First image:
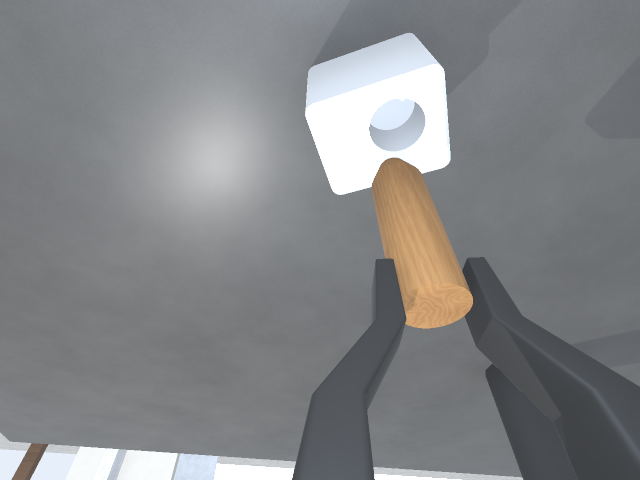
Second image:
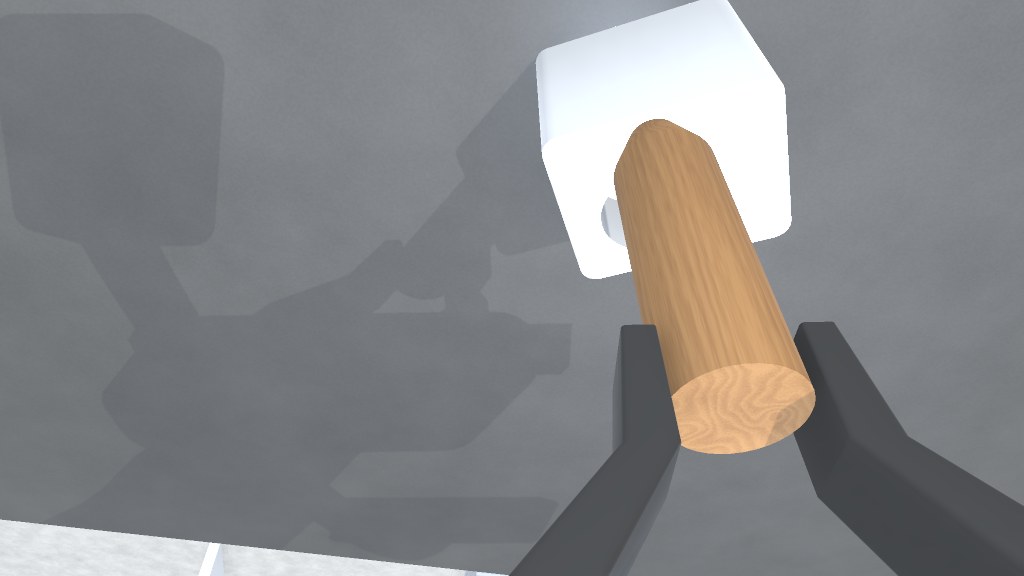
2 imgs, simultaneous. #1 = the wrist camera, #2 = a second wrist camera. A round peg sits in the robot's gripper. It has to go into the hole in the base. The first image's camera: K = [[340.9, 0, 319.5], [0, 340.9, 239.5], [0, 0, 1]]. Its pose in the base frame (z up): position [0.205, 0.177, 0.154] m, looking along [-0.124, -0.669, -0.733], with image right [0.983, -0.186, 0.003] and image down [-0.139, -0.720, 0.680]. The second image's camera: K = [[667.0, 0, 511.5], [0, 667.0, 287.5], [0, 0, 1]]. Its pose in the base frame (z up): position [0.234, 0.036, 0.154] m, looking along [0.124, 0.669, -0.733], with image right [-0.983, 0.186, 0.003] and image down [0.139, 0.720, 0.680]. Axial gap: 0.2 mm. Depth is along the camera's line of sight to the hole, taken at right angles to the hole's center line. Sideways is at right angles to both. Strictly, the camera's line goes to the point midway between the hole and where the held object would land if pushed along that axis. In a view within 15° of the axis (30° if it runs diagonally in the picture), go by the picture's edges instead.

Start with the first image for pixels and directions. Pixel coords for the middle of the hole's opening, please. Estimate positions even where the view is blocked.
(397,126)

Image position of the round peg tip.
(392,169)

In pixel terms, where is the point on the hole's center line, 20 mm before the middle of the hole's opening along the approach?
(408,155)

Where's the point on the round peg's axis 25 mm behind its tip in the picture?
(404,210)

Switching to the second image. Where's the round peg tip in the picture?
(654,142)

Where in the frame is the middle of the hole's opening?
(646,213)

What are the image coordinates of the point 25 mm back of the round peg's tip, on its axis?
(679,222)

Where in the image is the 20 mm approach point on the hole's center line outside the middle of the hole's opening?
(663,278)

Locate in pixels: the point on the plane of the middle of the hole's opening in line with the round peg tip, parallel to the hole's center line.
(654,142)

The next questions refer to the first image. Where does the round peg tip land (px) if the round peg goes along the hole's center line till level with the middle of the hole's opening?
(392,169)

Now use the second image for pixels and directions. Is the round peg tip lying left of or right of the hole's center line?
Right

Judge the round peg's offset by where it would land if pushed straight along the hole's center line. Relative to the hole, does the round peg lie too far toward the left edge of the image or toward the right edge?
It lies too far toward the right edge.

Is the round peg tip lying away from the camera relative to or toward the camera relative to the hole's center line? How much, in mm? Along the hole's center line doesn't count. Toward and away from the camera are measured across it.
Toward, 16 mm

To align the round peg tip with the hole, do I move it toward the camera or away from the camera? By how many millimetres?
Away, 16 mm
